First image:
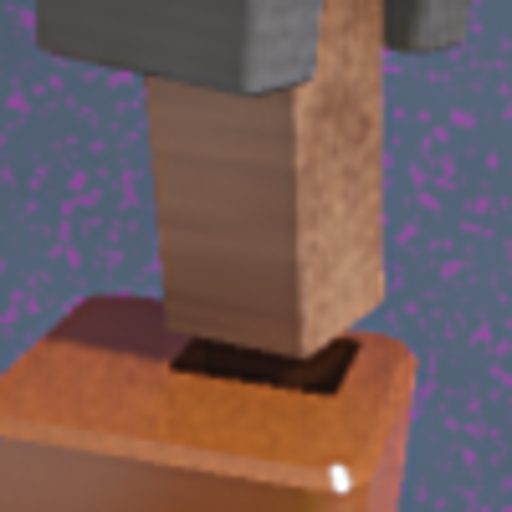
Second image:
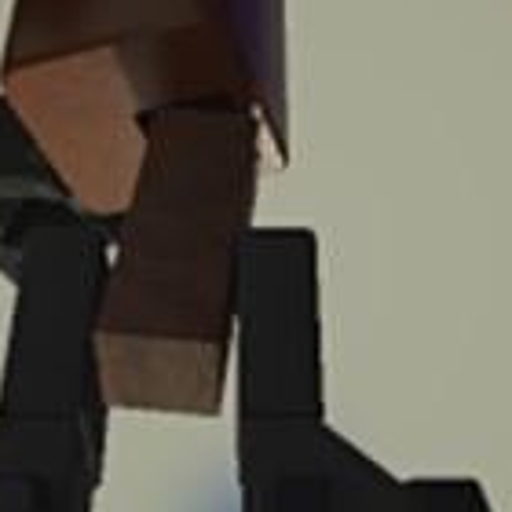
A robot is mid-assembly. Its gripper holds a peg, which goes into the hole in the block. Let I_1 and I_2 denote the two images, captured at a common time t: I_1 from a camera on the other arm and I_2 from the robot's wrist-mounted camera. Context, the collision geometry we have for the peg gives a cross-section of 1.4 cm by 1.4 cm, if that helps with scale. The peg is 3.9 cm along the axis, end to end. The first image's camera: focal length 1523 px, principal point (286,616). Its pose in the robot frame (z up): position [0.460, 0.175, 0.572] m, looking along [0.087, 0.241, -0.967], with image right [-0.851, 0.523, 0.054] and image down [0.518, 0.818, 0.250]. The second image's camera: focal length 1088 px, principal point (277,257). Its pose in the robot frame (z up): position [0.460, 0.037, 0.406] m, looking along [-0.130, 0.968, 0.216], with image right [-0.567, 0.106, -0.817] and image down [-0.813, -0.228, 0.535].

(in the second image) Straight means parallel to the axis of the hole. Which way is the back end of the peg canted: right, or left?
It's canted left.
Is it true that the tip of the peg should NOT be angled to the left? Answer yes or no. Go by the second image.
no
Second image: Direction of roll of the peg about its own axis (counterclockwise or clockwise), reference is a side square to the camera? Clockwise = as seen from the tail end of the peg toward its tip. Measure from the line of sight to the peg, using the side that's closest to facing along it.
Counterclockwise
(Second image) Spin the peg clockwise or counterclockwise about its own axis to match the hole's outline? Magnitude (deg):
19° counterclockwise
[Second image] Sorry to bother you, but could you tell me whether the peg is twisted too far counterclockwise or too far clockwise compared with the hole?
Clockwise
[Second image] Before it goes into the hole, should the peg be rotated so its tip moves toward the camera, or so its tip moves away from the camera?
It should be rotated so its tip moves toward the camera.
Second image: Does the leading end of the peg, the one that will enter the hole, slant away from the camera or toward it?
away
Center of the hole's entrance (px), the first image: (269,355)
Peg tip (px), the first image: (275,313)
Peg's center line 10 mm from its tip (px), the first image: (270,199)
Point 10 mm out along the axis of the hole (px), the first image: (278,241)
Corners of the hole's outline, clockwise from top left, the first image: (209,316), (364,341), (336,398), (165,370)
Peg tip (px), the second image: (208,150)
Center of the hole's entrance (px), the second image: (198,137)
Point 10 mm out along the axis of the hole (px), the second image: (195,190)
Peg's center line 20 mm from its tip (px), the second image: (185,255)
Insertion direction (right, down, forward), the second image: [-0.01, -0.78, 0.62]
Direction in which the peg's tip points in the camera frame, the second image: [0.10, -0.73, 0.68]
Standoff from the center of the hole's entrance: 3.2 mm
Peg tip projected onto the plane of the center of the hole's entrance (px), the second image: (208,134)
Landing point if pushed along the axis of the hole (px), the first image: (272,349)
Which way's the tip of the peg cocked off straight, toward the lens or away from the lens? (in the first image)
Away
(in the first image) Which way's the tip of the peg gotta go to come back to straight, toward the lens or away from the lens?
Toward
